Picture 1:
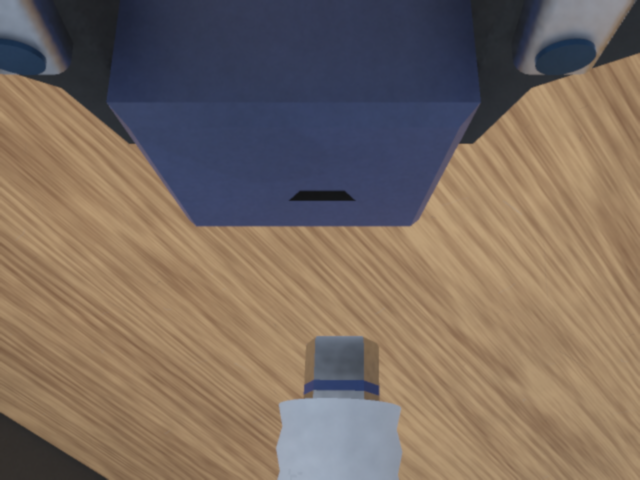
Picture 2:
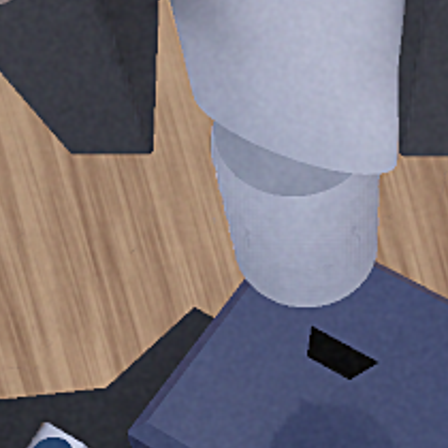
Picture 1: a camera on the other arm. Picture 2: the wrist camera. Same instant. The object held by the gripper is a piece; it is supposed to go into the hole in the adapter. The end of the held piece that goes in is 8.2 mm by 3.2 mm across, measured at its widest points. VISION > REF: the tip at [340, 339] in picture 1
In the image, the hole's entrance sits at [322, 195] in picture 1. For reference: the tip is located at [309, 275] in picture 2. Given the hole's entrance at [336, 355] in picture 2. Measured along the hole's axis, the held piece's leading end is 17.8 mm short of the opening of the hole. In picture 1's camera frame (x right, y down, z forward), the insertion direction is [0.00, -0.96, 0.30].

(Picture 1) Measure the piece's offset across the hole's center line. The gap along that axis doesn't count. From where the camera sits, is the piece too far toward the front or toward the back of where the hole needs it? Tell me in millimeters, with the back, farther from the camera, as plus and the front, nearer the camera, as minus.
-2 mm
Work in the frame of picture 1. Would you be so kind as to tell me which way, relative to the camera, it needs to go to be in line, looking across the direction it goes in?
Away from the camera
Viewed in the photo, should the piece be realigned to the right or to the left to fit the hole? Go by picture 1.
Left
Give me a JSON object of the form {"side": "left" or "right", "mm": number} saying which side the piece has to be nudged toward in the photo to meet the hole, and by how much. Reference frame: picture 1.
{"side": "left", "mm": 2}
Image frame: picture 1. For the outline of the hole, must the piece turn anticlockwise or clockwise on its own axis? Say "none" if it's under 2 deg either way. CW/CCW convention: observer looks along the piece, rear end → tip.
clockwise
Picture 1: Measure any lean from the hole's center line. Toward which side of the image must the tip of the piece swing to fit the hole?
Left
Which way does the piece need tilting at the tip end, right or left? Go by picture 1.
Left
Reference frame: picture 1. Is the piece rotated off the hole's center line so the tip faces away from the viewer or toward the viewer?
away
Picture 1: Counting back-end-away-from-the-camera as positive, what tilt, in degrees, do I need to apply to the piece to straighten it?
7 degrees
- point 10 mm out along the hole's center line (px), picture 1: [322, 274]
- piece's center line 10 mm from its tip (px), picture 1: [339, 436]
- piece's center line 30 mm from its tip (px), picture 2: [290, 95]
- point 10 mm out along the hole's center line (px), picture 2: [338, 309]
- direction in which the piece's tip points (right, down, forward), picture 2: [0.02, 0.36, 0.93]
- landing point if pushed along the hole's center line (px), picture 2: [309, 362]
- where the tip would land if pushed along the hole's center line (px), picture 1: [339, 188]
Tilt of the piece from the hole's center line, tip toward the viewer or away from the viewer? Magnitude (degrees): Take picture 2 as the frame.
away, 7 deg
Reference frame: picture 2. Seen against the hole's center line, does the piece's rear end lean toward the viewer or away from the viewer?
toward
